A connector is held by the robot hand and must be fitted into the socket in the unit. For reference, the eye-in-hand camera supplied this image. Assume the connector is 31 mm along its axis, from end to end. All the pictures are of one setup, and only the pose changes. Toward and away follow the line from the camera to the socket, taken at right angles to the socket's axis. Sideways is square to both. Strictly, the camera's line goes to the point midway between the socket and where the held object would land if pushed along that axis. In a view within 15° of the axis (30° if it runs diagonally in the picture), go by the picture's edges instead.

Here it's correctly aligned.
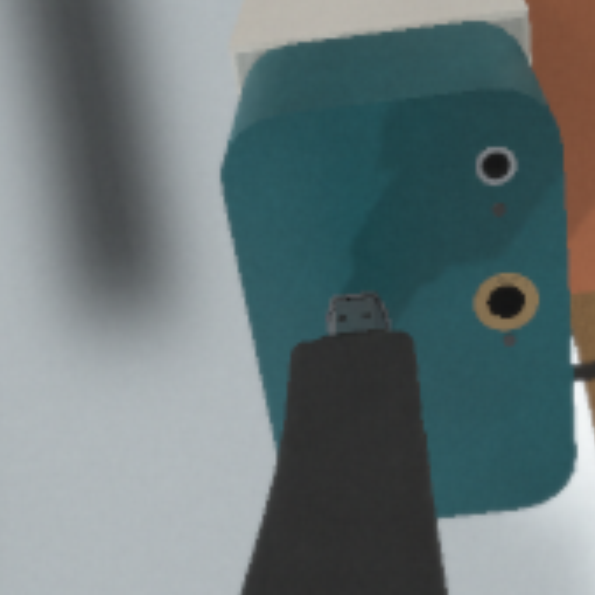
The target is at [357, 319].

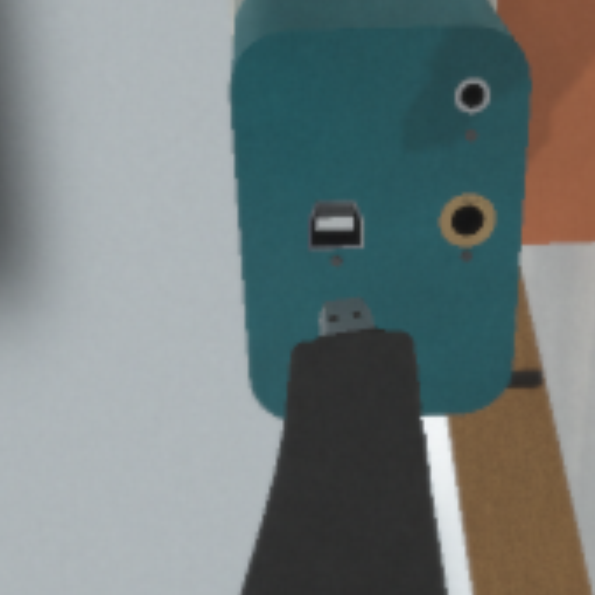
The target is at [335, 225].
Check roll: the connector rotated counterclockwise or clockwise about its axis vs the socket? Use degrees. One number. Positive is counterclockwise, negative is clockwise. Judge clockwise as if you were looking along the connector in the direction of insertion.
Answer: 7
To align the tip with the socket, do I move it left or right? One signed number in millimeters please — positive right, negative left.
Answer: 0.4
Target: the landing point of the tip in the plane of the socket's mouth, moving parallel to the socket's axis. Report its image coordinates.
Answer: [335, 244]

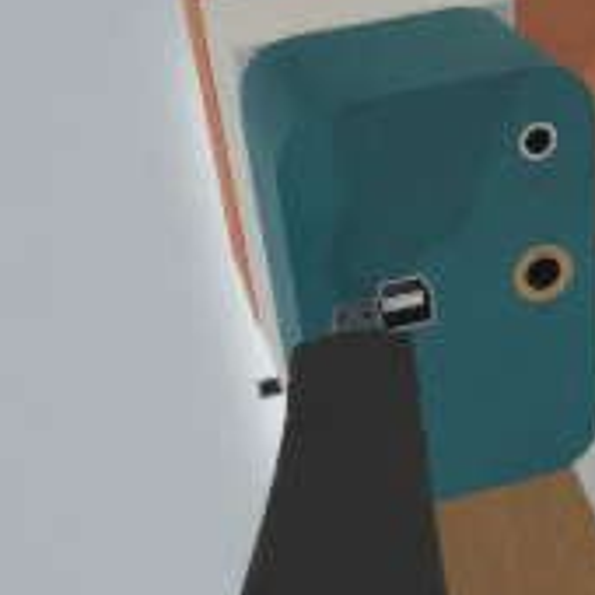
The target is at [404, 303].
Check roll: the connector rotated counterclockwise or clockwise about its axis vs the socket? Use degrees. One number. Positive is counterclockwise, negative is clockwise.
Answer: 1
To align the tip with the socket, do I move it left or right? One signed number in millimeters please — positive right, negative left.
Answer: 7.4
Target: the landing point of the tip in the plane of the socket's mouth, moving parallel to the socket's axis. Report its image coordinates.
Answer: [356, 316]

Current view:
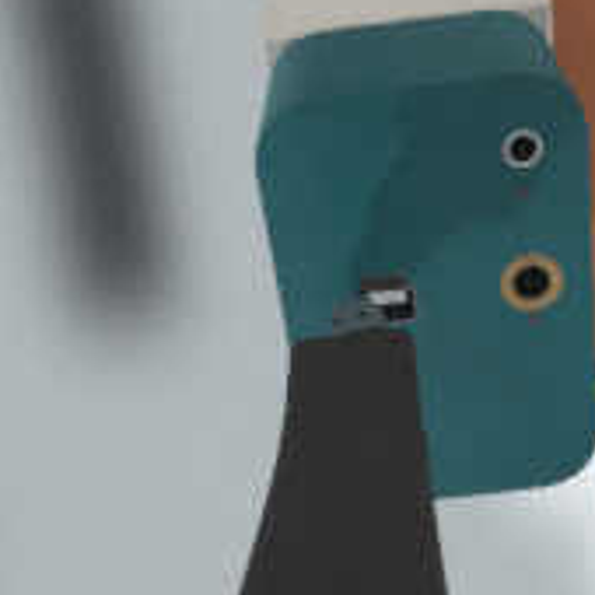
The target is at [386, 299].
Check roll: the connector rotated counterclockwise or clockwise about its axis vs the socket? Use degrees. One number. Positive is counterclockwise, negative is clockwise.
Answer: 10
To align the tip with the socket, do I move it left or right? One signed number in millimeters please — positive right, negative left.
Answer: 4.5
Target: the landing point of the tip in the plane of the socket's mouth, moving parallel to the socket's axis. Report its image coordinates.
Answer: [357, 303]

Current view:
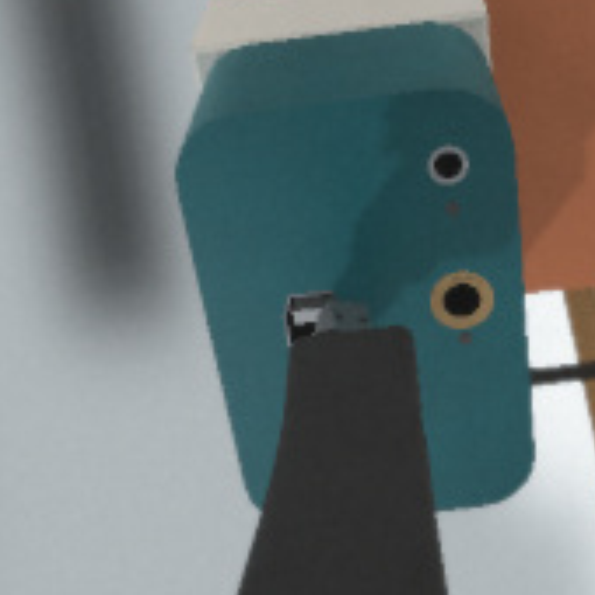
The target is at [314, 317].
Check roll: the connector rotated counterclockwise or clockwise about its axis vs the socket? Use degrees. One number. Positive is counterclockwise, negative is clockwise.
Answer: -20
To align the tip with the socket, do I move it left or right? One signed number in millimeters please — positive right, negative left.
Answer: -4.4
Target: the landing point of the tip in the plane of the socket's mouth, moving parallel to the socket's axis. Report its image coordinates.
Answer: [342, 316]

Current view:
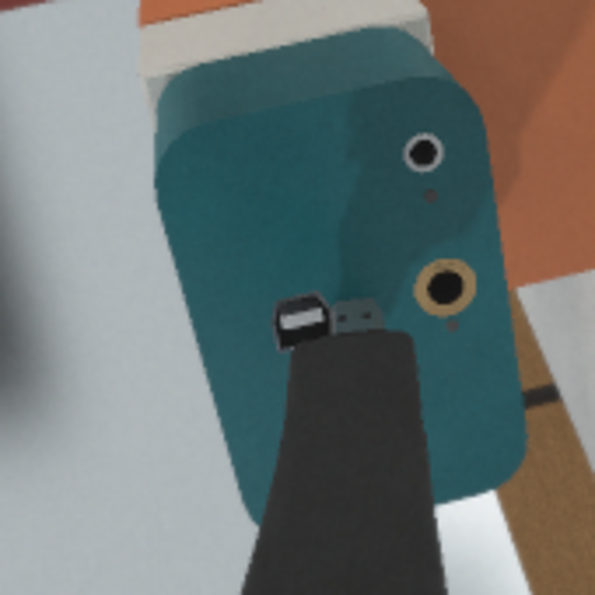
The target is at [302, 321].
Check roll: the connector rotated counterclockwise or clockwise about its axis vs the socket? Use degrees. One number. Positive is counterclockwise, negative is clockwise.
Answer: -3
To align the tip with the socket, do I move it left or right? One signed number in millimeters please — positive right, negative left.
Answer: -8.1
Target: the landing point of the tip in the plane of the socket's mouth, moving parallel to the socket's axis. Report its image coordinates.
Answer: [355, 312]

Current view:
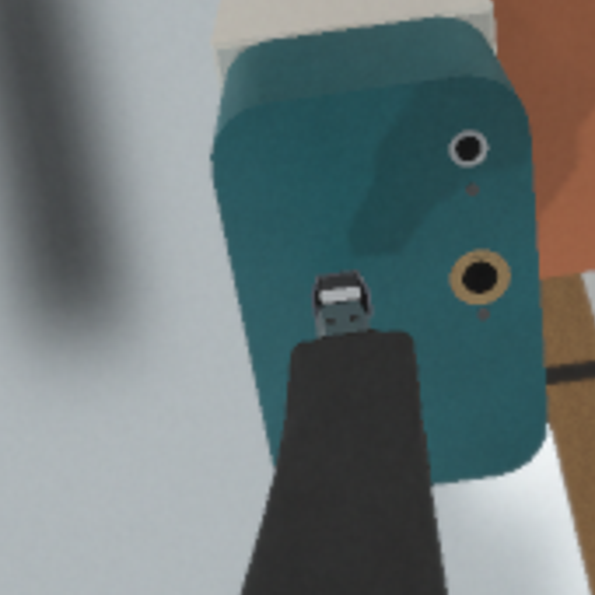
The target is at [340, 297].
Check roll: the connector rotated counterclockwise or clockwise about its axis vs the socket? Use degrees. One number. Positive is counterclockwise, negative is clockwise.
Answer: -1
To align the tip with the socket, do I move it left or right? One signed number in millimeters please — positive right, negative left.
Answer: 0.1
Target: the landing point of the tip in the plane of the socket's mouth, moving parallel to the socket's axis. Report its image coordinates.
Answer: [339, 289]

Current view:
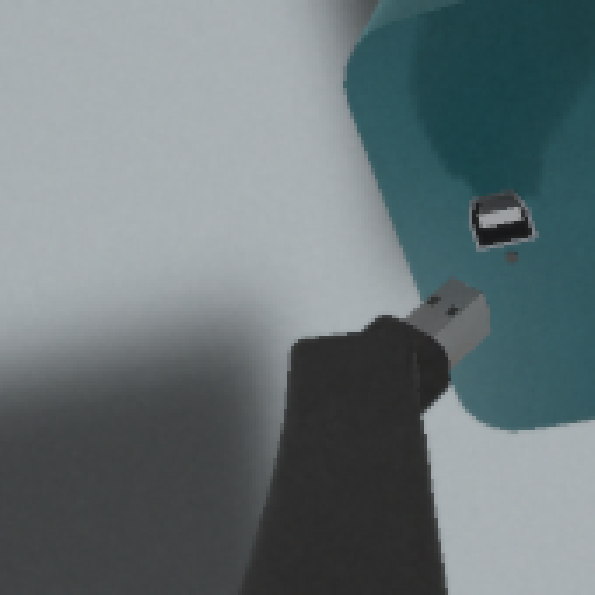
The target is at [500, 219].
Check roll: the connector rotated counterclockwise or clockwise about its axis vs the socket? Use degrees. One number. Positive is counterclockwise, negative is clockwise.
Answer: -20
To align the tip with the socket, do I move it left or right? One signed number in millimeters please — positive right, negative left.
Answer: 1.9
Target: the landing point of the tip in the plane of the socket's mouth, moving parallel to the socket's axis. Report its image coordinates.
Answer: [480, 251]
